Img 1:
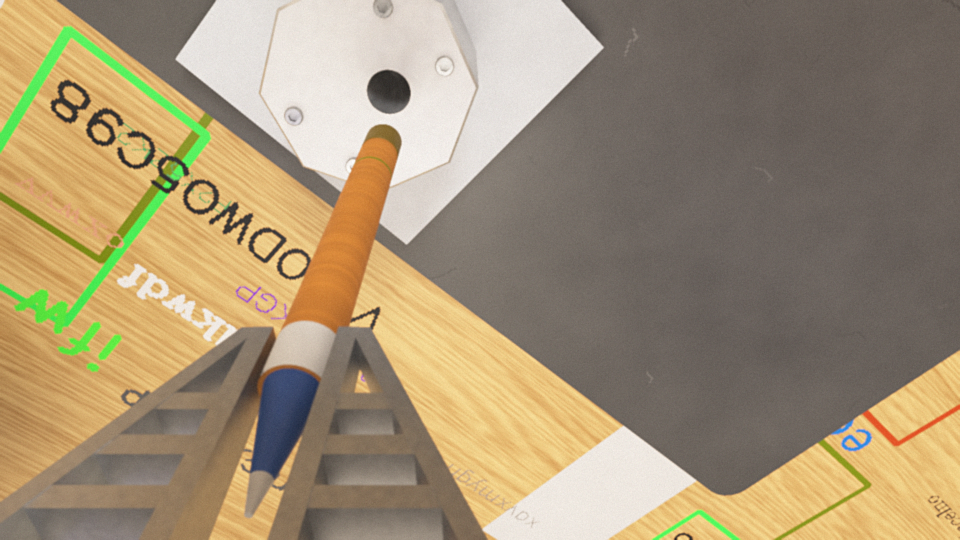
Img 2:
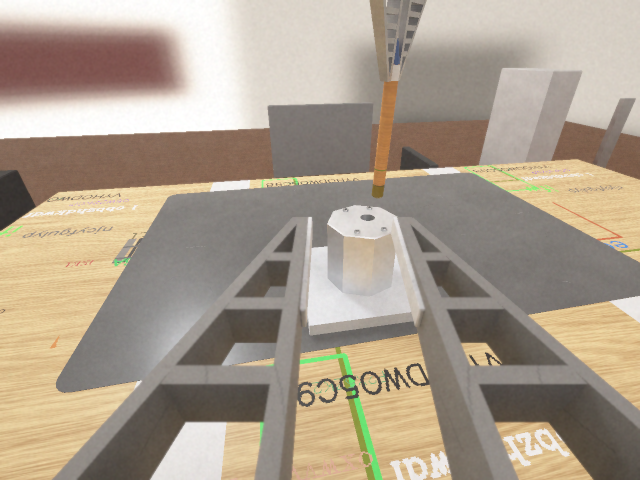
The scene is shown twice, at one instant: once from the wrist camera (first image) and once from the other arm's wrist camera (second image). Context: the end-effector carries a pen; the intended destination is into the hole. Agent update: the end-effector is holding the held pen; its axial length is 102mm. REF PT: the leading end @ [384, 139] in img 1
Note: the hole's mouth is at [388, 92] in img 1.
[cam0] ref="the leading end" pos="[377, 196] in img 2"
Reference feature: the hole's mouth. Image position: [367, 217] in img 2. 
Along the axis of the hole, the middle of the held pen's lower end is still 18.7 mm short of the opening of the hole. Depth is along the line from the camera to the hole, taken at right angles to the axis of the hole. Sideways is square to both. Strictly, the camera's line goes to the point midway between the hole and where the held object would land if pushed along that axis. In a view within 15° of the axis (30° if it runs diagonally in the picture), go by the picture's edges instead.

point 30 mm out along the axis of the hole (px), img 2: [370, 180]
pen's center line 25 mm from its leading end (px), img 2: [381, 163]

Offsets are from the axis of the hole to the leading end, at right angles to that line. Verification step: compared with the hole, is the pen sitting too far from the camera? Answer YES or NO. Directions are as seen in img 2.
NO

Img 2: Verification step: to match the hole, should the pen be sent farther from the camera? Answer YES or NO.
YES
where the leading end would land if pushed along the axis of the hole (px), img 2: [375, 219]

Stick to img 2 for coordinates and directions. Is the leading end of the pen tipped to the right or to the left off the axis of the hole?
left
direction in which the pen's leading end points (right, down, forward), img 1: [0.00, -0.53, 0.85]
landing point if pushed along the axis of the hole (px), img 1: [392, 117]

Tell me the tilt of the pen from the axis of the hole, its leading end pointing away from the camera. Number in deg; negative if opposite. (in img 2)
+2
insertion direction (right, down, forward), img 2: [0.00, 0.87, 0.49]
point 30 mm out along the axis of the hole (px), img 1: [373, 126]

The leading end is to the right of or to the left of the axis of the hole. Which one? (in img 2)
right

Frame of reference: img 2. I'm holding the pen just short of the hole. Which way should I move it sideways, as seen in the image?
Left.
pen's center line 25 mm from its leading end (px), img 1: [368, 184]

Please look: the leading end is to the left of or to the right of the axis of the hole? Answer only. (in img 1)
right

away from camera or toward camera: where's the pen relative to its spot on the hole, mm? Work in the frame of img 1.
away from camera, 6 mm

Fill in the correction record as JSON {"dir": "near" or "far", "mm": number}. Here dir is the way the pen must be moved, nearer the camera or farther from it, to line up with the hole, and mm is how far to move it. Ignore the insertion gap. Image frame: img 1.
{"dir": "near", "mm": 6}
